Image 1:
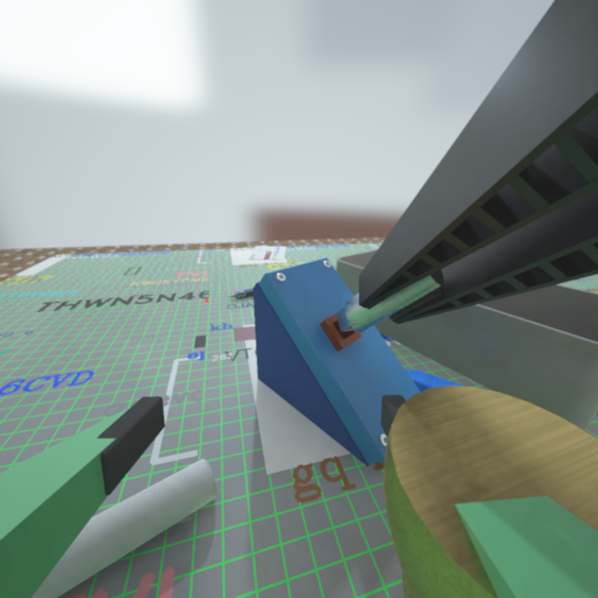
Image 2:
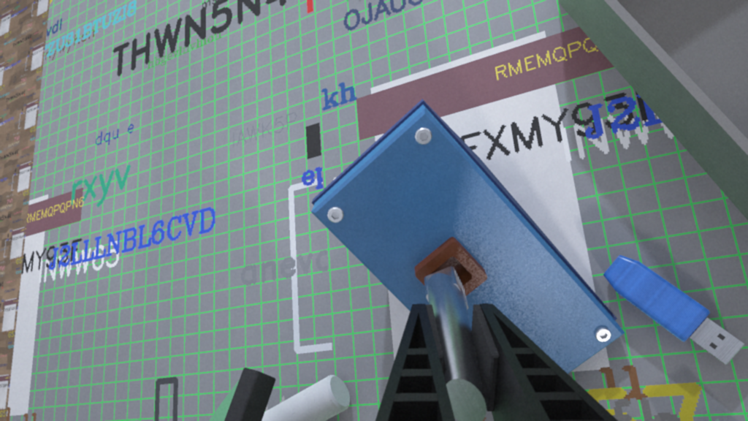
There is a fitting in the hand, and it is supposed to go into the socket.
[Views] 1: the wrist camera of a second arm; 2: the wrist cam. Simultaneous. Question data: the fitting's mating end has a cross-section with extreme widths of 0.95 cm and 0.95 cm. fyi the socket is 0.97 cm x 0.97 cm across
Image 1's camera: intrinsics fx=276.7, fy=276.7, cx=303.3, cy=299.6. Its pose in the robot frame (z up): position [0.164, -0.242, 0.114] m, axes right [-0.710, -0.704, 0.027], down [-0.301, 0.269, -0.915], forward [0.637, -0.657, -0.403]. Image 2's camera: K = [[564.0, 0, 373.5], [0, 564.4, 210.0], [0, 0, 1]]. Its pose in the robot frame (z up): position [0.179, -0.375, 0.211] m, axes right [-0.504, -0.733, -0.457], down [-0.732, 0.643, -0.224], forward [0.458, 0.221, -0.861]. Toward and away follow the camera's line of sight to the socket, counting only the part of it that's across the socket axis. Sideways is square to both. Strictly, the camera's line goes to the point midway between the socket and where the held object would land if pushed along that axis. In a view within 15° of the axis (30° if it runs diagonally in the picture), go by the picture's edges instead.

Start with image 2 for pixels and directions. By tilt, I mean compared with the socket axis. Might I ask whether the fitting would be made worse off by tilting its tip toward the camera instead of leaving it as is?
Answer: Yes
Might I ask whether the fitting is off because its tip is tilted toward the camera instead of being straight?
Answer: Yes
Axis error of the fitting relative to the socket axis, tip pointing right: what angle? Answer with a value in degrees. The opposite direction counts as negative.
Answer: +1
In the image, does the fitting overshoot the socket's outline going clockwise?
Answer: Yes.
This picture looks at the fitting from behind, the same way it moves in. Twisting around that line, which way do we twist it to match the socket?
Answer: Counterclockwise.
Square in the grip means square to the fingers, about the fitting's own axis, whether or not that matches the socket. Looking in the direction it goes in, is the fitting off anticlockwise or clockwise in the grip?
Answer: anticlockwise
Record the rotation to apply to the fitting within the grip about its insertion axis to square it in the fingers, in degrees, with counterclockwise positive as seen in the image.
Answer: -27°
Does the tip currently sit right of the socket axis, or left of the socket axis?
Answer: Left
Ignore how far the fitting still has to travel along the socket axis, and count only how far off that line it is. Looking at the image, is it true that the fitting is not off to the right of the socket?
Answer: Yes
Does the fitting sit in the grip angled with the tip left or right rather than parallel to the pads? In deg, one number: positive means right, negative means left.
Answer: +2
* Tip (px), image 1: (345, 321)
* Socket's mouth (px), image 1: (343, 327)
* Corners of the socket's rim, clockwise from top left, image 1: (332, 322), (344, 316), (355, 332), (343, 339)
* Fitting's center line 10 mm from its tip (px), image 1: (358, 313)
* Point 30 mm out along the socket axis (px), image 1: (386, 296)
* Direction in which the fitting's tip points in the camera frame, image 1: [-0.47, 0.42, 0.78]
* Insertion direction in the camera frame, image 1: [-0.48, 0.51, 0.72]
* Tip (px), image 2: (444, 283)
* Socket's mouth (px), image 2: (451, 276)
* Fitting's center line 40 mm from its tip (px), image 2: (459, 372)
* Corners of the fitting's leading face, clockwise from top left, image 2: (423, 277), (452, 265), (464, 289), (436, 300)
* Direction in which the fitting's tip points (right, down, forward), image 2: [0.02, -0.40, 0.92]
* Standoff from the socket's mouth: 5.1 mm
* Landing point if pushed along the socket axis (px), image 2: (442, 276)
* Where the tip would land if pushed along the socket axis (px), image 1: (339, 326)
